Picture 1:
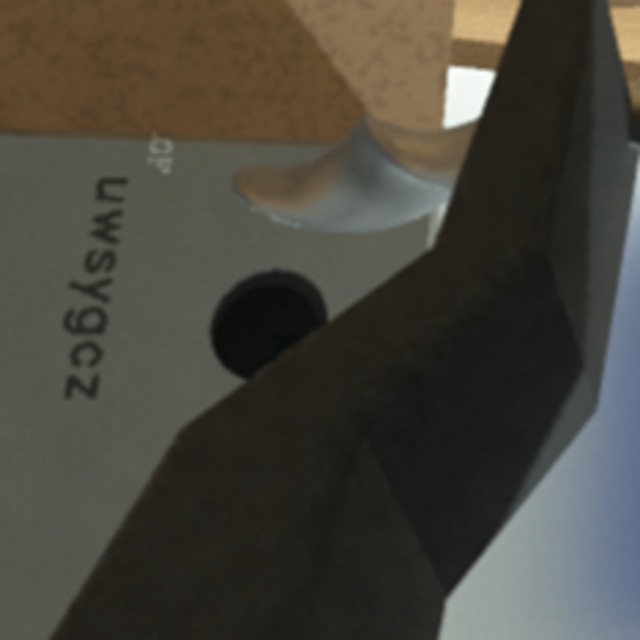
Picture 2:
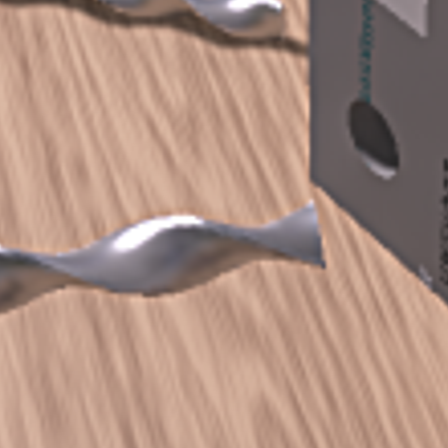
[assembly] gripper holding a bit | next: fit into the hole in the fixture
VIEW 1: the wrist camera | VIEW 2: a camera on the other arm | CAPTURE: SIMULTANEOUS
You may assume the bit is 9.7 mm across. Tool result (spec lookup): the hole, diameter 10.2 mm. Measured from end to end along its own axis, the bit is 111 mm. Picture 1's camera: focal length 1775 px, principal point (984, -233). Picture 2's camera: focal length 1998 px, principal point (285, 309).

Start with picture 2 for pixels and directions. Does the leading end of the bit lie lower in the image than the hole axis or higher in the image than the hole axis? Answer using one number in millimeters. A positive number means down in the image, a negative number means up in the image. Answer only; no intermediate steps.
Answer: 8
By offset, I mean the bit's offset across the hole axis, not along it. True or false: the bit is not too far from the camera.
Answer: False
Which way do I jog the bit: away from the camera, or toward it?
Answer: toward
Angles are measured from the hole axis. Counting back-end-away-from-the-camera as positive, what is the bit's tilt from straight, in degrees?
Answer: 20 degrees
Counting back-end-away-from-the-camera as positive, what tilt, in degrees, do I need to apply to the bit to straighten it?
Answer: -20 degrees
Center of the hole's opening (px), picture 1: (269, 324)
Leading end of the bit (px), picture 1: (280, 193)
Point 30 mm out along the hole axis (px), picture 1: (272, 309)
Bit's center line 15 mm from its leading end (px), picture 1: (368, 173)
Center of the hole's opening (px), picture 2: (373, 138)
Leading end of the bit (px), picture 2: (319, 234)
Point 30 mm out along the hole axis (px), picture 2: (166, 238)
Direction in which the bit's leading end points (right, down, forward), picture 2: [0.99, -0.14, 0.06]
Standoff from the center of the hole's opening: 9 mm
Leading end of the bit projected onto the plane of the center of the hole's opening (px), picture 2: (374, 207)
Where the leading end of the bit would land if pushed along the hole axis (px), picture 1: (278, 203)
